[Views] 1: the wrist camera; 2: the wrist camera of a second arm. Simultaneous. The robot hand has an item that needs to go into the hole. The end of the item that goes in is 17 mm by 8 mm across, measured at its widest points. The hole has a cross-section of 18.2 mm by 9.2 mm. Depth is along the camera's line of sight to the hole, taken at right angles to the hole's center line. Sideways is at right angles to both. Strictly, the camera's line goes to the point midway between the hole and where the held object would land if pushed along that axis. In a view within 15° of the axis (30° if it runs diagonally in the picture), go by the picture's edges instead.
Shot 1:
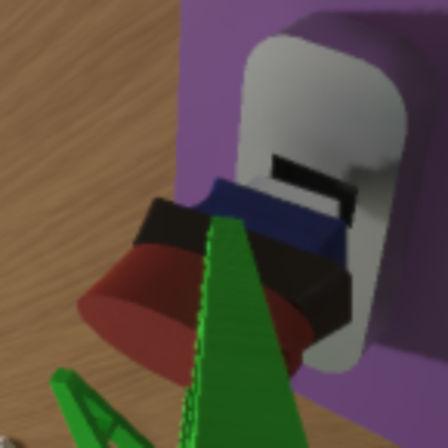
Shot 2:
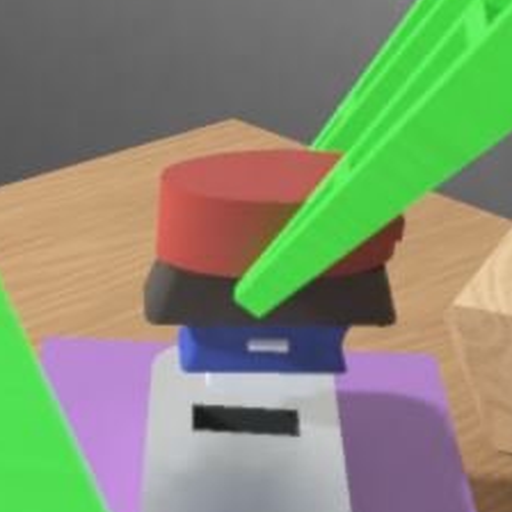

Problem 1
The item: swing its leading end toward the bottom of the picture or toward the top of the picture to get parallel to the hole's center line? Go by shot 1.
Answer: Down

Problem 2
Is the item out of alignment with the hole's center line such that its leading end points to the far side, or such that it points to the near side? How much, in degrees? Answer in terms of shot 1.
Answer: Near side, 7°

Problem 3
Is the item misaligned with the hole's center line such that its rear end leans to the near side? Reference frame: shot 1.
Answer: No

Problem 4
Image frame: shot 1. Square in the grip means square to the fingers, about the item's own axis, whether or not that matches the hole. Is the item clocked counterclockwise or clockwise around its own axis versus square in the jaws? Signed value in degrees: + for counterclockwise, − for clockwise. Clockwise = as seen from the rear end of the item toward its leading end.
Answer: 10

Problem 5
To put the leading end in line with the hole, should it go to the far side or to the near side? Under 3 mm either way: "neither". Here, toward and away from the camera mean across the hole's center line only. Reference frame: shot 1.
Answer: neither

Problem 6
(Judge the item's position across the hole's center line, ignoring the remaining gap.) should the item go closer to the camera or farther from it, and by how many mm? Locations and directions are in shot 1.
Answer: farther from the camera, 2 mm
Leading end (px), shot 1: (299, 204)
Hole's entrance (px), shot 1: (312, 190)
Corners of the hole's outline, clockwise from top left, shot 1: (272, 152), (358, 187), (351, 229), (268, 193)
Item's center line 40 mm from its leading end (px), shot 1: (168, 347)
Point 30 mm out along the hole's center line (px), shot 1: (220, 270)
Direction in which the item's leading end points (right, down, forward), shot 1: [0.56, -0.62, 0.55]
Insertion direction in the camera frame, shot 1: [0.57, -0.51, 0.65]
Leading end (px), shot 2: (256, 381)
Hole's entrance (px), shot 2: (245, 420)
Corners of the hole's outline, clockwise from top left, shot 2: (192, 403), (298, 409), (300, 436), (191, 430)
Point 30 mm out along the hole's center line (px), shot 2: (261, 263)
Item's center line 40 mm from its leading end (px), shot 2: (282, 177)
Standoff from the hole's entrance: 7 mm
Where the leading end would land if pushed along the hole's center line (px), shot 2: (252, 416)
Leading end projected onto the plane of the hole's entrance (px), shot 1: (319, 187)
